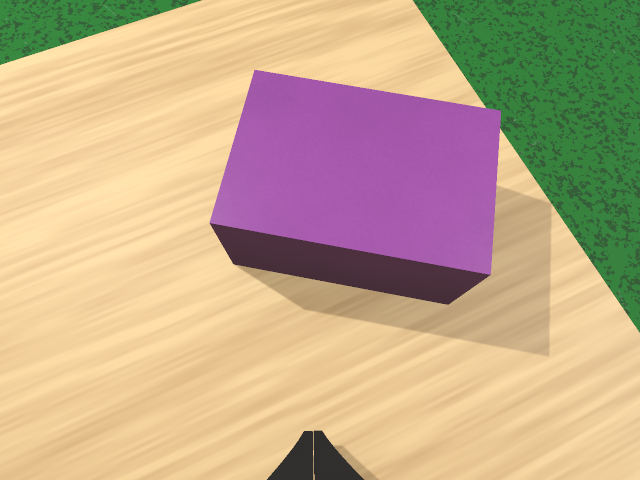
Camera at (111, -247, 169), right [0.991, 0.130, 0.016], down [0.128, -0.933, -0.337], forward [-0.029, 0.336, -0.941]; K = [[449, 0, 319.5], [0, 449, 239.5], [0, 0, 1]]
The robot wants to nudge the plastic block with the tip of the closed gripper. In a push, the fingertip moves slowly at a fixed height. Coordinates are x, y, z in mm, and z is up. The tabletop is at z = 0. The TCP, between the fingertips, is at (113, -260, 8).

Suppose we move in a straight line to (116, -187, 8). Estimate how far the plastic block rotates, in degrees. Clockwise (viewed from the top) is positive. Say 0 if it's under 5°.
0

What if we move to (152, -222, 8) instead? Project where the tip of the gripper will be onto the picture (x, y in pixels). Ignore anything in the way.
(436, 342)
